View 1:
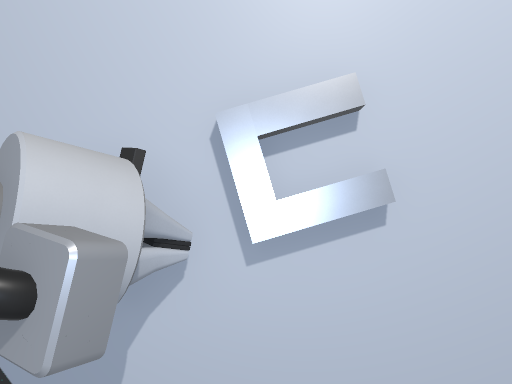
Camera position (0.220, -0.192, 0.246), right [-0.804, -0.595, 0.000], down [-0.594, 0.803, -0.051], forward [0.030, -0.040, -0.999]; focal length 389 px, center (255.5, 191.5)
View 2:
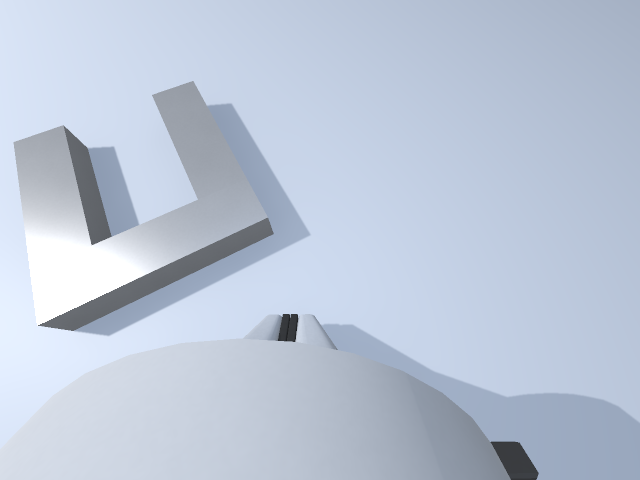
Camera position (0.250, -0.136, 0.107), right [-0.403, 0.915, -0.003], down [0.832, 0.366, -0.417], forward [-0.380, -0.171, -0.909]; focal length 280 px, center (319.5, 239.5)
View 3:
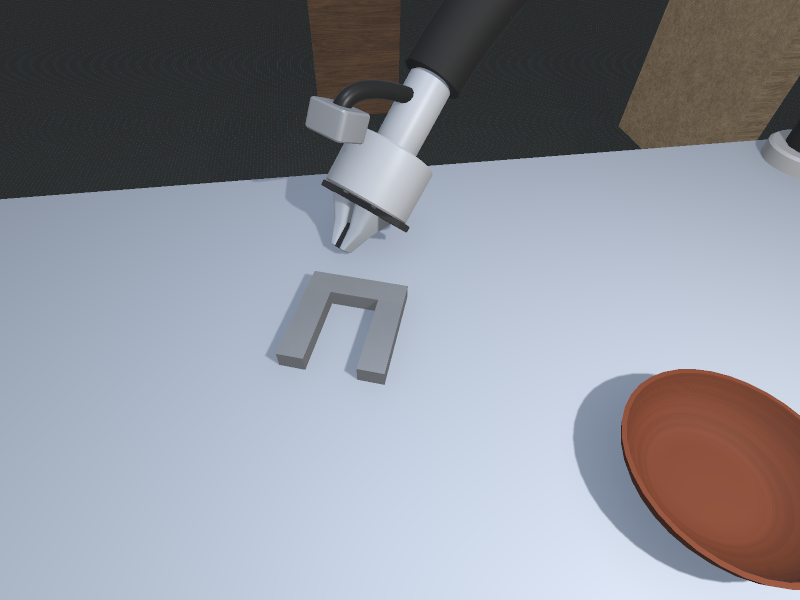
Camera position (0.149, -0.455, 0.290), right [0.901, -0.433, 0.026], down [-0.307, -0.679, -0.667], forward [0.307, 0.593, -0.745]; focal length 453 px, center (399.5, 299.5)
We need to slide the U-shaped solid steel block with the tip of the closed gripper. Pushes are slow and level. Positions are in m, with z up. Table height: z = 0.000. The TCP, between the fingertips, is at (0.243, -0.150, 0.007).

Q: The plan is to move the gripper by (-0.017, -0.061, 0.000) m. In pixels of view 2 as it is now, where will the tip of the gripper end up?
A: (174, 226)

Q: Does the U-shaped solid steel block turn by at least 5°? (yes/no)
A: no

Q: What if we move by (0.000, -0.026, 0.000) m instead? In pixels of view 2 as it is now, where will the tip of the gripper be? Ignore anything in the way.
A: (225, 299)

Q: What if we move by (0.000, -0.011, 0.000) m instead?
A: (262, 316)

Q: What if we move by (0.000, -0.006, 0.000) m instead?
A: (276, 323)
